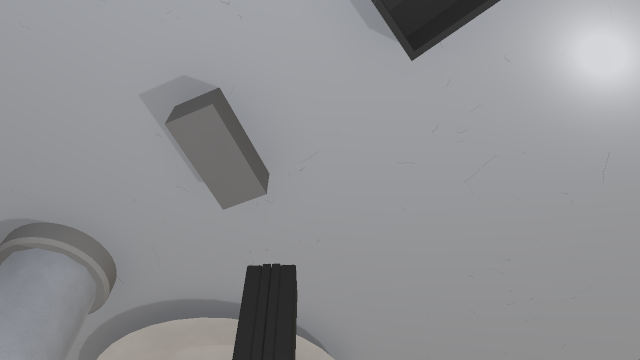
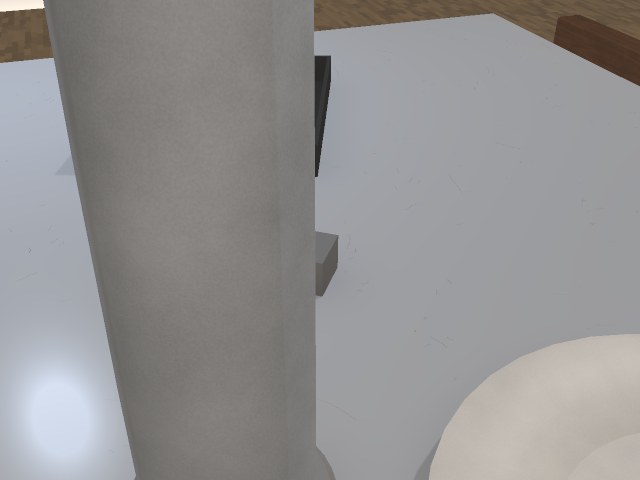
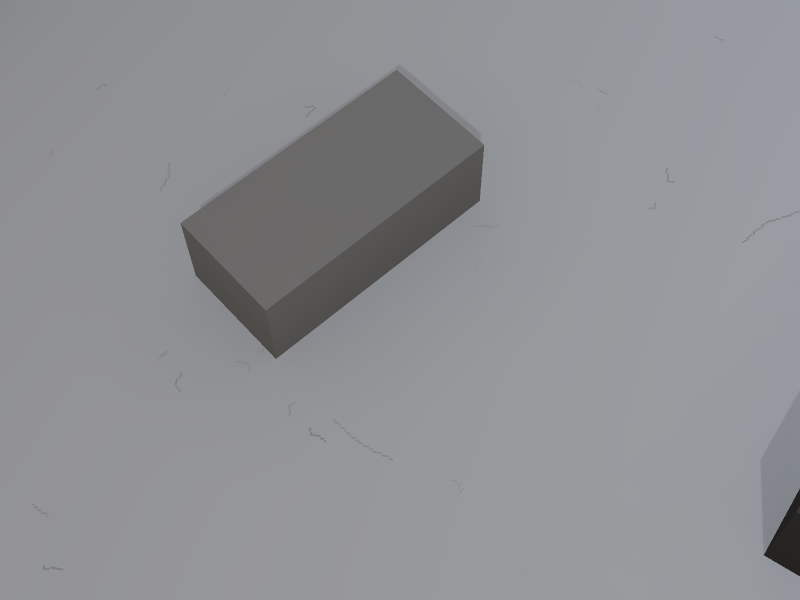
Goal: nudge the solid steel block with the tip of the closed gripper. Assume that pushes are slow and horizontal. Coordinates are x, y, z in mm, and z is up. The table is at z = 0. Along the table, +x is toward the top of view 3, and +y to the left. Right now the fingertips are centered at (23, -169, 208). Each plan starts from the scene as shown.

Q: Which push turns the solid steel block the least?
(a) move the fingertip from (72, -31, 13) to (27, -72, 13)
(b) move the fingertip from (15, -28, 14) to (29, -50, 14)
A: (b)

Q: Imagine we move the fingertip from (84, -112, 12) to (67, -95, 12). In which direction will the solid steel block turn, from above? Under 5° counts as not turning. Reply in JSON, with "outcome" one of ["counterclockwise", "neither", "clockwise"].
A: {"outcome": "neither"}

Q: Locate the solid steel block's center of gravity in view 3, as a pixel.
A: (337, 211)

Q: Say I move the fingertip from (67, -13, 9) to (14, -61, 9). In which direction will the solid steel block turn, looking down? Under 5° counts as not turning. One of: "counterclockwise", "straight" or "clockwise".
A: counterclockwise

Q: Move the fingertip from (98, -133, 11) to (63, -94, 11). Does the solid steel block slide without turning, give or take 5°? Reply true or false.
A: true

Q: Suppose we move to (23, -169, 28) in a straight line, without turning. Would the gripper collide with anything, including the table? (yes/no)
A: no

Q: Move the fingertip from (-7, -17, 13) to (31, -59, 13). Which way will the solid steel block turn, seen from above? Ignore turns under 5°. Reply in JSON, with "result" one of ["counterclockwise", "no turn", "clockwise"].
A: {"result": "no turn"}

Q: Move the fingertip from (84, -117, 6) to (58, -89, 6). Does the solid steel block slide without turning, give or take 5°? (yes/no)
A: yes

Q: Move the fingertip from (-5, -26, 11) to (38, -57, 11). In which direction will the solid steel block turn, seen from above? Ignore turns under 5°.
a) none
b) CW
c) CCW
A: b

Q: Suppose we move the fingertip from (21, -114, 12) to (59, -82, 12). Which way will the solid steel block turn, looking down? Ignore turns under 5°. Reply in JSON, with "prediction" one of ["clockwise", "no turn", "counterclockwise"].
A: {"prediction": "counterclockwise"}

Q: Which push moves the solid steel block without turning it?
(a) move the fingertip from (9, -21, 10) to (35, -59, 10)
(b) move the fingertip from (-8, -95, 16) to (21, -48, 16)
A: (a)

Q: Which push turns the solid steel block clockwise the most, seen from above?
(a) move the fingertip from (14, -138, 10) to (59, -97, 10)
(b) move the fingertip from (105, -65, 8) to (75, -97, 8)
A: (b)
